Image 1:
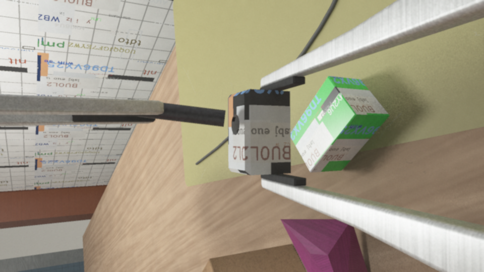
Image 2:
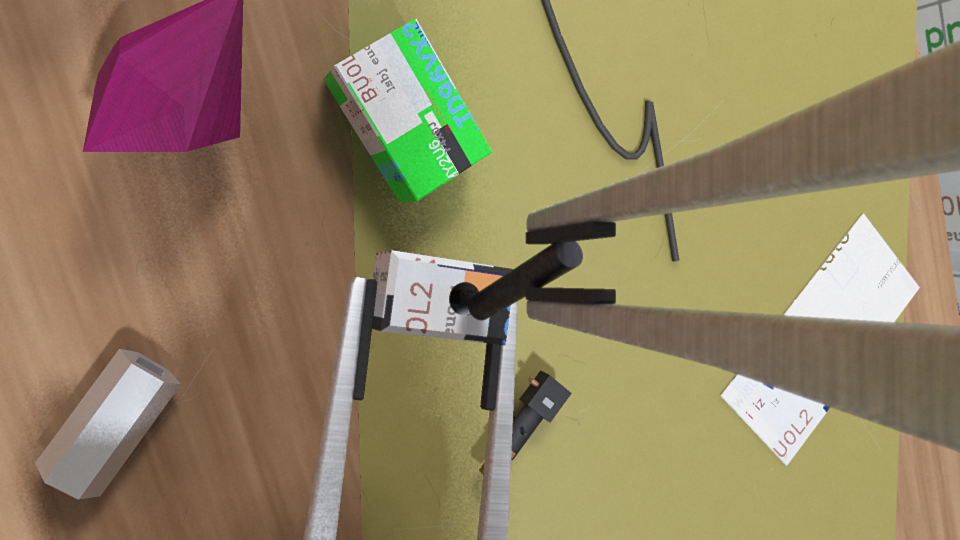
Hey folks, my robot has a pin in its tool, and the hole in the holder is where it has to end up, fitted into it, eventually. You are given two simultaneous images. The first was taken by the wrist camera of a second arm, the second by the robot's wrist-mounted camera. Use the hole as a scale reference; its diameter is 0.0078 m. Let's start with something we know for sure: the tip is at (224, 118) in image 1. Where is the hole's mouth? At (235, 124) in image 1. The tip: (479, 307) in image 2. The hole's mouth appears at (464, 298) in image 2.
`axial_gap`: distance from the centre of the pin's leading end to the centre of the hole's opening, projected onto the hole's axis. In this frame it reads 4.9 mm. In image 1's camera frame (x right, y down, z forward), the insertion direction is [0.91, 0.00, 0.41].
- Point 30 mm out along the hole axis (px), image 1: (153, 123)
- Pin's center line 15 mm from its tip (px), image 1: (183, 113)
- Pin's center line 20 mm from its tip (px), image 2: (527, 278)
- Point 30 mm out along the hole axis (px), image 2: (515, 302)
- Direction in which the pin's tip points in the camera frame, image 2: [-0.48, 0.34, 0.81]
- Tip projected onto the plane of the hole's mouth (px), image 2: (472, 306)
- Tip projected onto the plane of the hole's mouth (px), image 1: (236, 118)
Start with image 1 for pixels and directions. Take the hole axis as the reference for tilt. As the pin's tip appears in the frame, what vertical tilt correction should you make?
Tip tilted up
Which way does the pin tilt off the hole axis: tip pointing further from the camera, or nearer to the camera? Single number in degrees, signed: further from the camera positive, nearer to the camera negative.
-21
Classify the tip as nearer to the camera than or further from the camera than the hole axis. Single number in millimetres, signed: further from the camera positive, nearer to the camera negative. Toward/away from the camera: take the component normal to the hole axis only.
-1
